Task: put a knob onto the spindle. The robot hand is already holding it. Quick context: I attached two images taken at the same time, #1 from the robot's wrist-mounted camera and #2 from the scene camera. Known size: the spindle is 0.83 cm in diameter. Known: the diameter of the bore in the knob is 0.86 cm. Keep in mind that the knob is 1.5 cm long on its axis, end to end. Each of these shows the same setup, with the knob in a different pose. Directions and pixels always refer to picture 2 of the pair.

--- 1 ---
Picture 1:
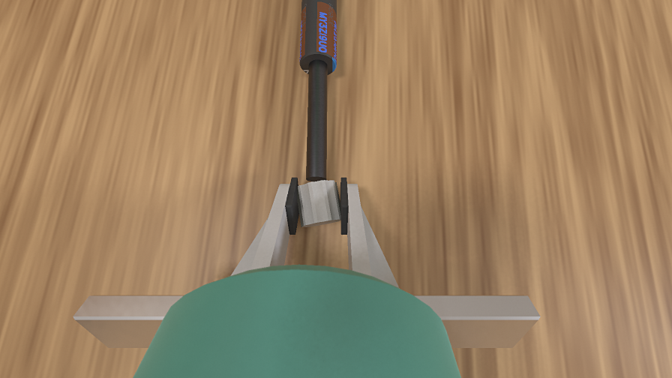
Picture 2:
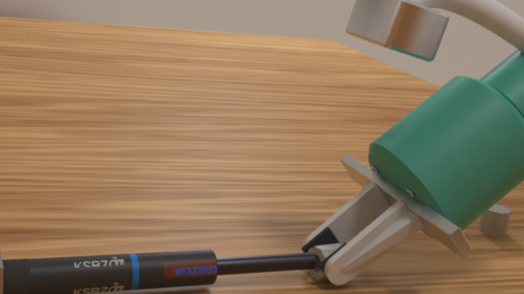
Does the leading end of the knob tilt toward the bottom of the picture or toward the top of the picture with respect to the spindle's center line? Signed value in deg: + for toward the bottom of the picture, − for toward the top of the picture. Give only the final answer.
3
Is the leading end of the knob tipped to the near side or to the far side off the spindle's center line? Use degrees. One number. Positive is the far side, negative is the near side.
-10
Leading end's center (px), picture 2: x=315, y=263
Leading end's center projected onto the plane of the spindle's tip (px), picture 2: x=311, y=263
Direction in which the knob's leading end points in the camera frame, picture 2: [-0.84, 0.03, -0.54]

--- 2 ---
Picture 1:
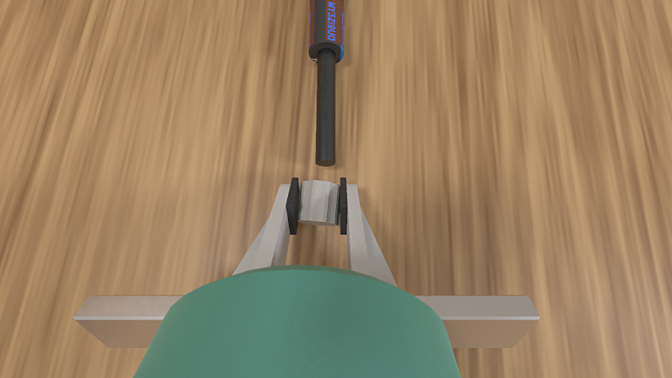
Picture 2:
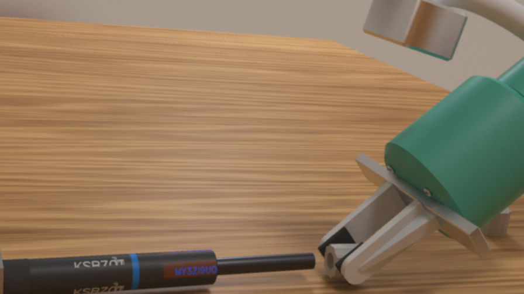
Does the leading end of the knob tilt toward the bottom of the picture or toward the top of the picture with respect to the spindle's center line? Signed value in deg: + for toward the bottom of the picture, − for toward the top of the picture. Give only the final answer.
-2
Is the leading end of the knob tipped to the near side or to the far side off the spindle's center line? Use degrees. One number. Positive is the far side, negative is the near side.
5
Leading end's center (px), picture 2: x=330, y=261
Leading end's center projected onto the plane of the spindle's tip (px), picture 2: x=313, y=262
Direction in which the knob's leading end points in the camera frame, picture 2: [-0.95, -0.02, -0.30]

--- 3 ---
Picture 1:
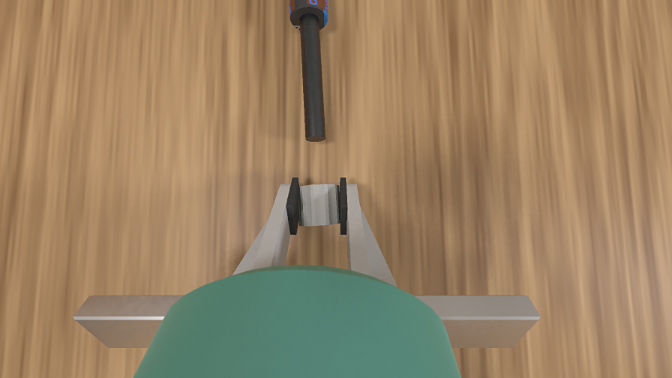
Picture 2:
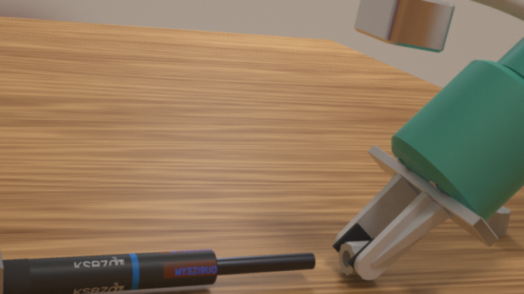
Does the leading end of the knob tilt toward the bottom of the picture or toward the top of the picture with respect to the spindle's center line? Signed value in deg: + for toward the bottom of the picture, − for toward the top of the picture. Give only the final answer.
0
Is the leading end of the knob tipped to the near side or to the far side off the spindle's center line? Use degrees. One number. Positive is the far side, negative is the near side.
0
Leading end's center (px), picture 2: x=346, y=258
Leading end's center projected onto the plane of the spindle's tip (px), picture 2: x=311, y=260
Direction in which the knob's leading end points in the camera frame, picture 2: [-0.92, 0.00, -0.38]

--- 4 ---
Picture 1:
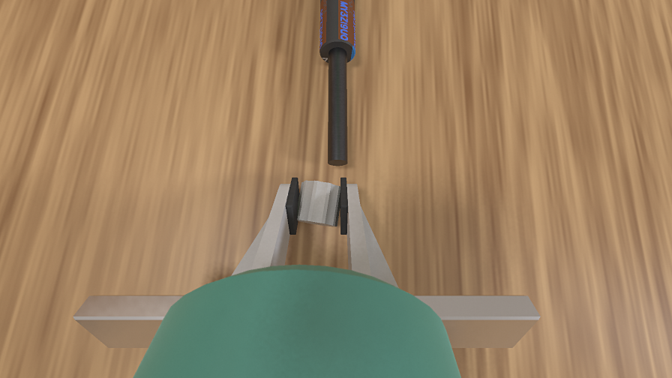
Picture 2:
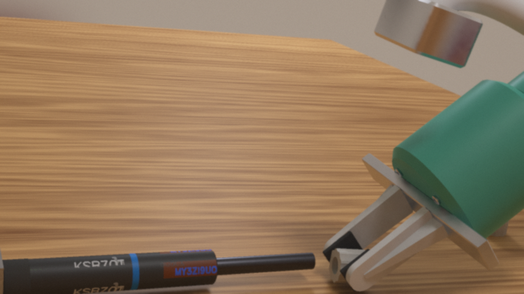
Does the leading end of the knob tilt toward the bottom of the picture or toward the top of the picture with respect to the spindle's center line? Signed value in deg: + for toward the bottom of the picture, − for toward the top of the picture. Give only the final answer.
-6
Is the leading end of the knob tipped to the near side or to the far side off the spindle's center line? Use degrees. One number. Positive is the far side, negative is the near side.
7
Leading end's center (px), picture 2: x=334, y=265
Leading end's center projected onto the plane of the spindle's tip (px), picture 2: x=317, y=266
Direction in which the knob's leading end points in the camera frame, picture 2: [-0.96, -0.08, -0.25]

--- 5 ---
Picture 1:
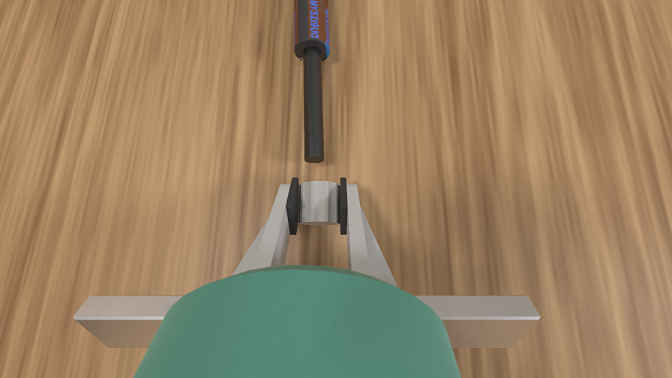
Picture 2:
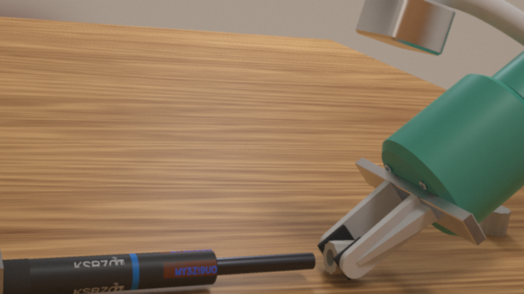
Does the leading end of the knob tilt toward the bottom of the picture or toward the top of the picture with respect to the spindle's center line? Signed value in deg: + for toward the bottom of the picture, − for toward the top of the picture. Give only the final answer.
-1
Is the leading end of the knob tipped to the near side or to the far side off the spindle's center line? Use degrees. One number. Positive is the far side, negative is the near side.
2
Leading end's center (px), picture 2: x=330, y=257
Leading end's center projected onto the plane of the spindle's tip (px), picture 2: x=310, y=258
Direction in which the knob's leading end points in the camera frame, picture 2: [-0.94, -0.02, -0.35]
